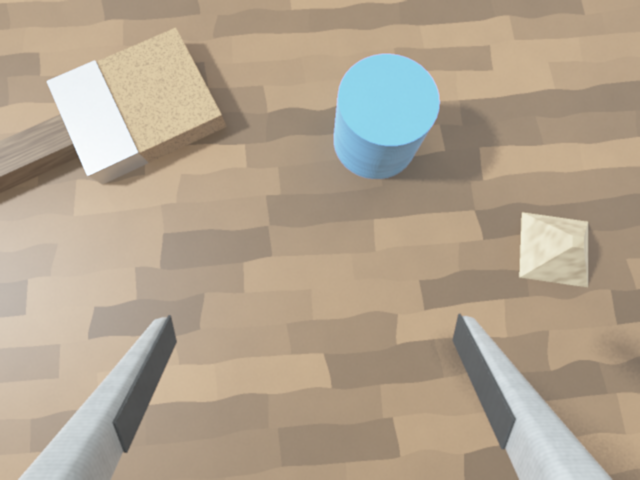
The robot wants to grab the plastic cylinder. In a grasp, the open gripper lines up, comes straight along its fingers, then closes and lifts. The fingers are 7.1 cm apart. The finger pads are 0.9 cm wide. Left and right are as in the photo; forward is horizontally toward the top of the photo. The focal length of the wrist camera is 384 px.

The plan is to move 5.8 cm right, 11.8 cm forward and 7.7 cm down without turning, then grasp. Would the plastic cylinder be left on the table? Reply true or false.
true

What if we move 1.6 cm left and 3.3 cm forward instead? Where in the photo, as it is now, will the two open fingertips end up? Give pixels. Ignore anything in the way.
(123, 204) and (386, 204)

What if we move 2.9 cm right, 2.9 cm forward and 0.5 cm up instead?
(289, 213) and (563, 213)

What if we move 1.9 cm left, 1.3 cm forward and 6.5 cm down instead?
(187, 295) and (354, 294)

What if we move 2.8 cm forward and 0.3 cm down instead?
(186, 222) and (443, 222)
